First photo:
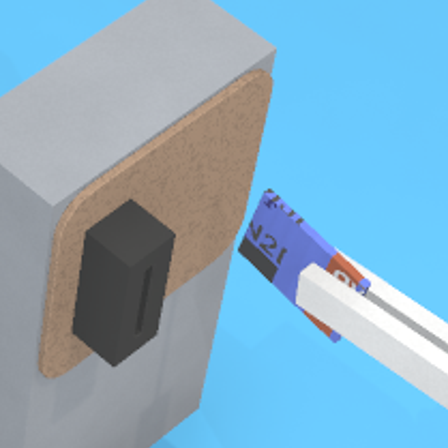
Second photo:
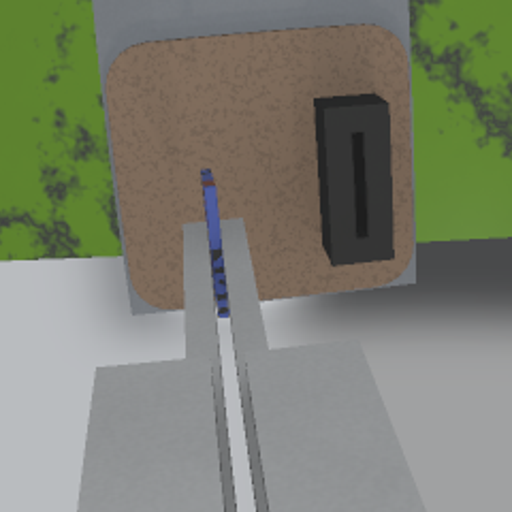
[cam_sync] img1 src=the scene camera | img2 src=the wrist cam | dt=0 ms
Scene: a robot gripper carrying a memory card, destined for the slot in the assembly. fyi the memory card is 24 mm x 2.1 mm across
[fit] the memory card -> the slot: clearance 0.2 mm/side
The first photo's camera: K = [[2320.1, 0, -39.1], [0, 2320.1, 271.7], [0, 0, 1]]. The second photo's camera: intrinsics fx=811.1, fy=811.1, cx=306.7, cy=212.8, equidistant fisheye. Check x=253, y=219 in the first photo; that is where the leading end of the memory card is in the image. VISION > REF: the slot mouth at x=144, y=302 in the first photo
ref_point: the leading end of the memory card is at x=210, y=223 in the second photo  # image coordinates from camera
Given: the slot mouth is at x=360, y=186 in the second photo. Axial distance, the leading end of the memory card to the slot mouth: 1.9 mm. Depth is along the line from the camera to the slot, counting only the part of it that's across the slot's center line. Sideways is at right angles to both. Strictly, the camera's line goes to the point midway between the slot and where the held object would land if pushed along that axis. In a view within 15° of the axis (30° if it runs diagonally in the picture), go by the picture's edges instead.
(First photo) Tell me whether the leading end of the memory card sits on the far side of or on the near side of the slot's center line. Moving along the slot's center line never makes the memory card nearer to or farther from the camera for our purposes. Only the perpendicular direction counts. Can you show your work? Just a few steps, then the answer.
The first photo: leading end at x=253, y=219, slot at x=144, y=302
The second photo: leading end at x=210, y=223, slot at x=360, y=186
Let g be the gap along the axis, d the offset away from the first photo's camera, and s the offset downward in the first photo
s ≈ -30.1 mm
In the first photo it looks 7.3 mm out along the axis: 0.93 g + 0.37 d + 0.01 s = 7.3
In the second photo it looks -13.7 mm out along the axis: 0.34 g - 0.94 d - 0.02 s = -13.7
Solving: g = 1.9 mm, d = 15.9 mm
Answer: far side
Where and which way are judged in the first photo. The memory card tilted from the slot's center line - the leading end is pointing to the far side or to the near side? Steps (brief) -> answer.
If it were straight, the memory card would be seen about 69° from end-on
It's seen about 76° from end-on
Its tail end leans 76 - 69 = 7° to the far side, so its leading end points to the near side
Answer: near side
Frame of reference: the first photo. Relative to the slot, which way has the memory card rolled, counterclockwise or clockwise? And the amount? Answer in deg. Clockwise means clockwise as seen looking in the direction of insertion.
0°
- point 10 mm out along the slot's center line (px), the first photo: x=176, y=328
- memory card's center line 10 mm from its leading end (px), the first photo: x=283, y=248
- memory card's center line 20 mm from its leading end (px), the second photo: x=214, y=241
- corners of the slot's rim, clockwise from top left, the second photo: x=352, y=133, x=363, y=132, x=367, y=237, x=357, y=238
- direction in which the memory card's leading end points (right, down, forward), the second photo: [-0.15, -0.15, 0.98]
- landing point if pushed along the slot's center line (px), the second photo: x=210, y=221
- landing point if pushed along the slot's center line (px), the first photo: x=246, y=214
